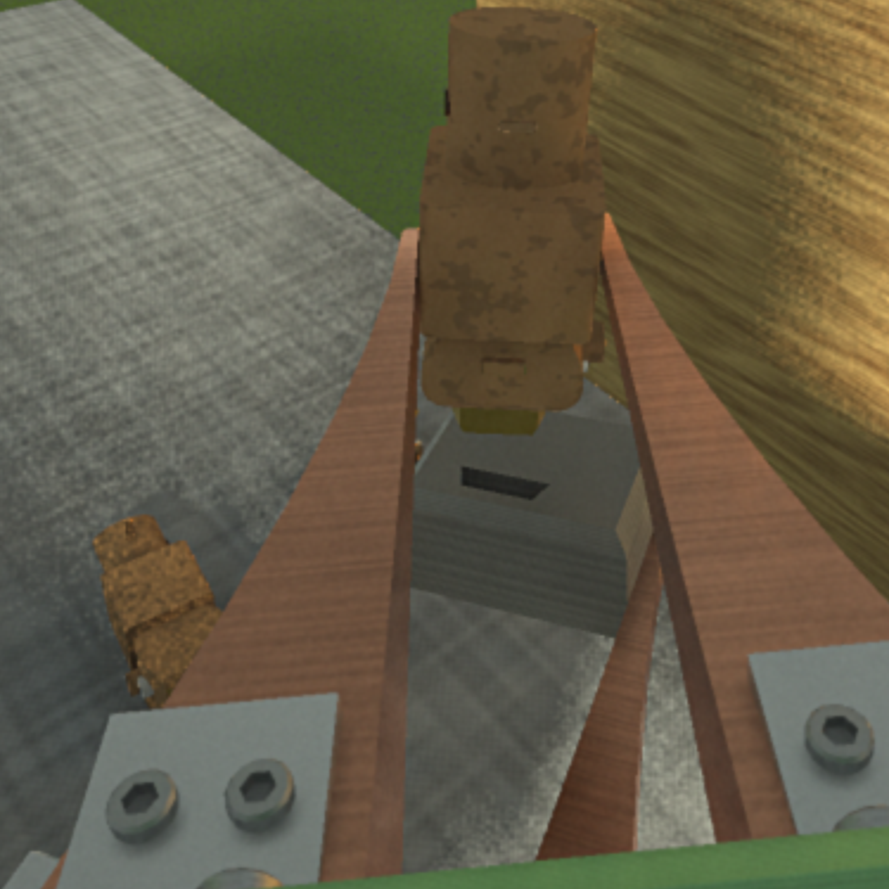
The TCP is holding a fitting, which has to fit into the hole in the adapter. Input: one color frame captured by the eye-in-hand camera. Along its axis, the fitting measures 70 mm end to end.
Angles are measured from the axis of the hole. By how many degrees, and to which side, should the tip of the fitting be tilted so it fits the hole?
7° to the right
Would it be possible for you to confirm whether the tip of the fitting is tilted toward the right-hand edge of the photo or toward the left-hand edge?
It is tilted toward the left-hand edge.
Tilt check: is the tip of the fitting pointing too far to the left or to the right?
left
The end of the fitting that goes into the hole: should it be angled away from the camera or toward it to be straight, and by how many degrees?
Toward the camera, 5°
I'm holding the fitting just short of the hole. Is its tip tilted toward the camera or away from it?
Away from the camera.
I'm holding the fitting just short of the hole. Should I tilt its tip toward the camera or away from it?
Toward the camera.
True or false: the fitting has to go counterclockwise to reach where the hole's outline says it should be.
False.
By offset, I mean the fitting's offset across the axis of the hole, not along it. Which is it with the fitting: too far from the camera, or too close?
Too far from the camera, 3.0 mm.
